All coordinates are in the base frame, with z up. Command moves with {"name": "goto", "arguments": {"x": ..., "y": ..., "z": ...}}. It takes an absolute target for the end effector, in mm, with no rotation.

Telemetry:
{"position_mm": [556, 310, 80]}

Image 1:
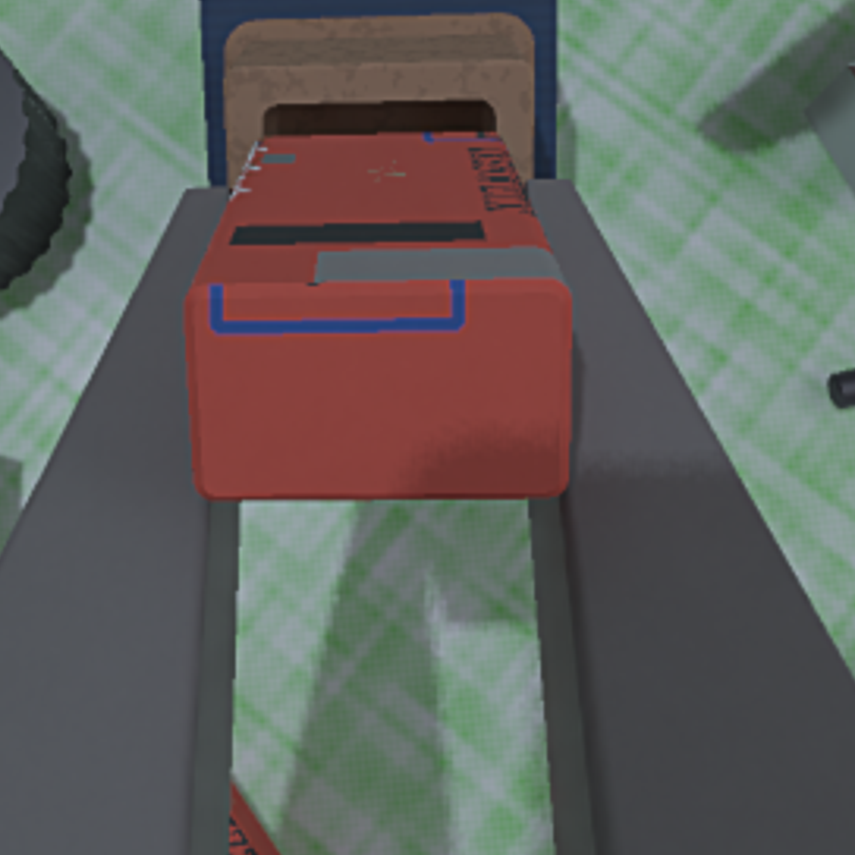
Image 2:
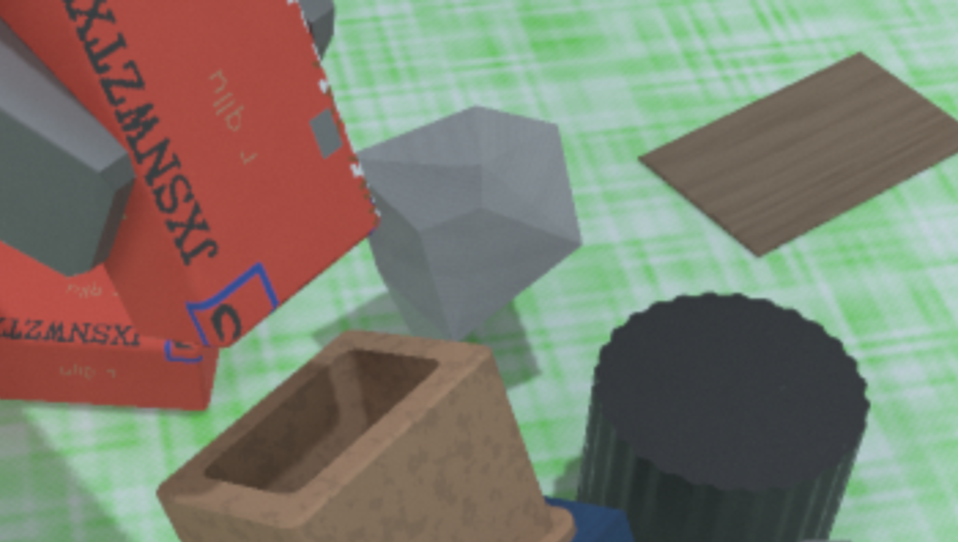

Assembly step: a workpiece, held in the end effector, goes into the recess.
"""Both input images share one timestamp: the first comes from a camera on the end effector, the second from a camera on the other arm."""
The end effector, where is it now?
[556, 310, 80]

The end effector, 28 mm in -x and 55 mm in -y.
{"name": "goto", "arguments": {"x": 528, "y": 255, "z": 80}}
